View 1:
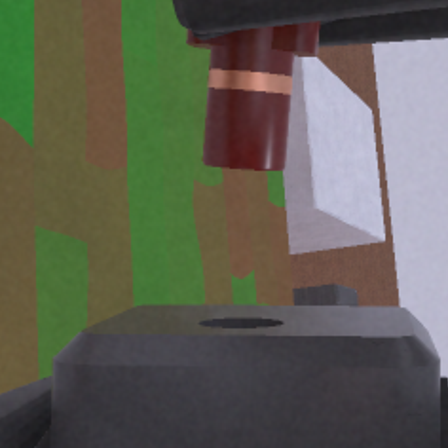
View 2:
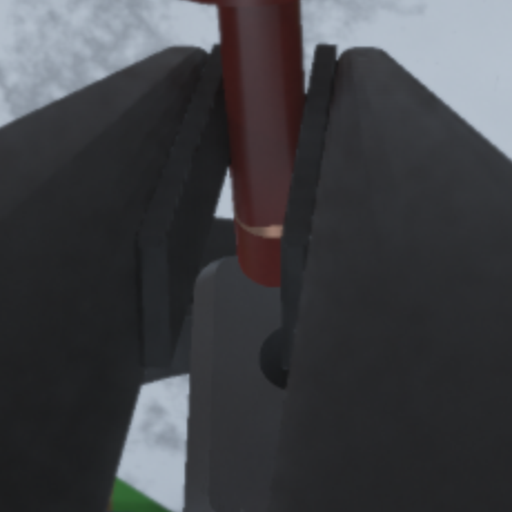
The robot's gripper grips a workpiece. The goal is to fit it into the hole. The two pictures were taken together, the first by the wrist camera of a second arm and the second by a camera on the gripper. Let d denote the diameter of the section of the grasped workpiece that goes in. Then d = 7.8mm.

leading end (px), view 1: (244, 167)
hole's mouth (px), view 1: (241, 322)
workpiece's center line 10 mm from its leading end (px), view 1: (252, 61)
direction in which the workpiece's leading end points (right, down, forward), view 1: [-0.08, 1.00, 0.04]
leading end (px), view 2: (278, 254)
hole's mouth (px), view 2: (299, 356)
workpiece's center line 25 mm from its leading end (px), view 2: (264, 57)
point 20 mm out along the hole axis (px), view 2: (305, 210)
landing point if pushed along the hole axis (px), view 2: (276, 360)
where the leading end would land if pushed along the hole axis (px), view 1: (241, 326)
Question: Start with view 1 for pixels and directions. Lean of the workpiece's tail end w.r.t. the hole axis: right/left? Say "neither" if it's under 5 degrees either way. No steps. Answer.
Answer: neither
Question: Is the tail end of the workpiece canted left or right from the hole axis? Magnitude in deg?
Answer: right, 3 degrees
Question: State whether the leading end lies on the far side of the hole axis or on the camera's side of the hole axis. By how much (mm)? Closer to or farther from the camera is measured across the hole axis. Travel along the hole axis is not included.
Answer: camera's side, 2.4 mm
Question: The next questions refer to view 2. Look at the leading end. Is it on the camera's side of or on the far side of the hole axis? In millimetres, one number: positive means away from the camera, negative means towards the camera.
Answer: -0.5
